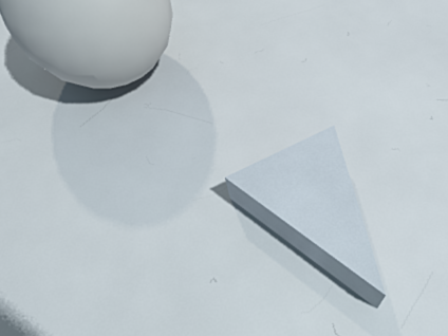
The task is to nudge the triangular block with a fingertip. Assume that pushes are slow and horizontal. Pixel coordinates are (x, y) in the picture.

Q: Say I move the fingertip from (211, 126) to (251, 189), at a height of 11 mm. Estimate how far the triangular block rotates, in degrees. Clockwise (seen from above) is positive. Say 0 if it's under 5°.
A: -25
